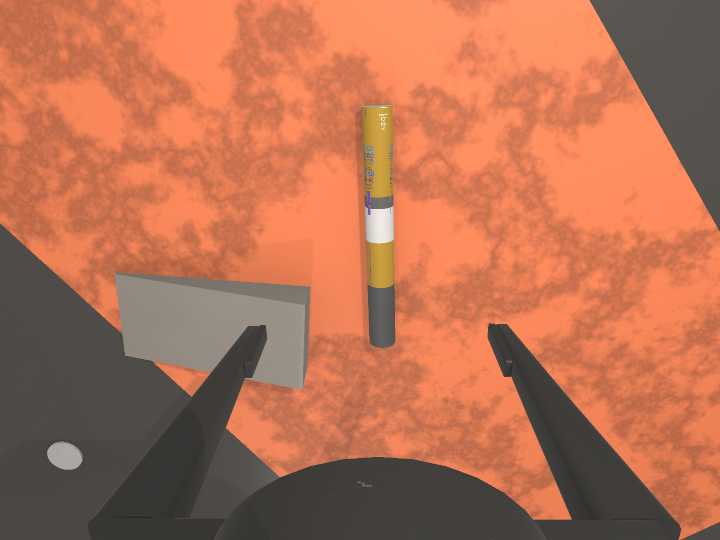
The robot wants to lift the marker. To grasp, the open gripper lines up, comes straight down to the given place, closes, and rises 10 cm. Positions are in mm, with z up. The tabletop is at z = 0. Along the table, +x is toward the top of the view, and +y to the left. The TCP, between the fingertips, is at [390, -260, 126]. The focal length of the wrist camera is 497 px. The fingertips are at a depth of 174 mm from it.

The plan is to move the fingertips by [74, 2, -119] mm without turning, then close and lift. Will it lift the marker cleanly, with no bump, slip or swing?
No

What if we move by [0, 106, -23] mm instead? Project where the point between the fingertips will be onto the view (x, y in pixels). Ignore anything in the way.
[107, 299]

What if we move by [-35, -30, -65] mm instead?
[435, 329]

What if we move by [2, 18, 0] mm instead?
[325, 325]

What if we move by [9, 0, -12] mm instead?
[376, 294]
